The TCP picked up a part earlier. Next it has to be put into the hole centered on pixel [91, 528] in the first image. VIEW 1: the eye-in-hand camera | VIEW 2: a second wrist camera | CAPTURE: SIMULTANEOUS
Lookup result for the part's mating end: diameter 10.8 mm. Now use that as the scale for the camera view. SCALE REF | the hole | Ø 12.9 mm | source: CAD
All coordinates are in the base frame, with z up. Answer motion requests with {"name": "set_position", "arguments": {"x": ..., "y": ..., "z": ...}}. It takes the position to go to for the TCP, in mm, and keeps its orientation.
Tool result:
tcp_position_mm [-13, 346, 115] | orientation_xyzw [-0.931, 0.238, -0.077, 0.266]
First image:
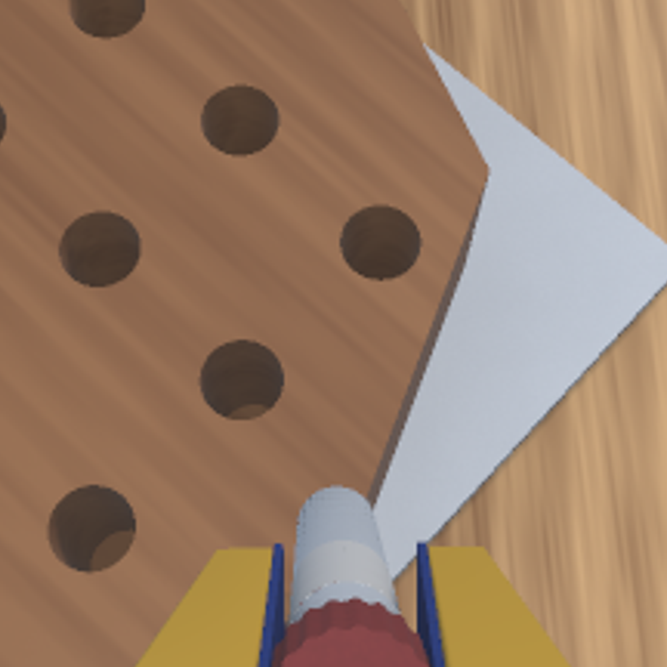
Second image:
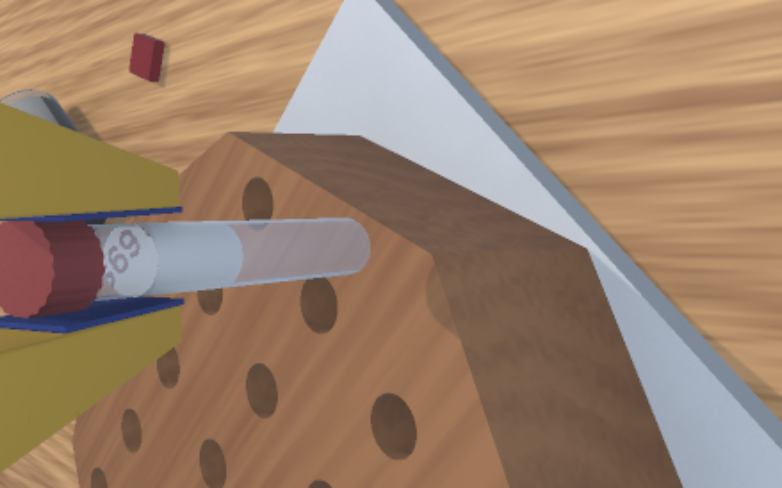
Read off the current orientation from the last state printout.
[-0.931, 0.238, -0.077, 0.266]

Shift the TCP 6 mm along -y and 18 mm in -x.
{"name": "set_position", "arguments": {"x": -31, "y": 340, "z": 115}}
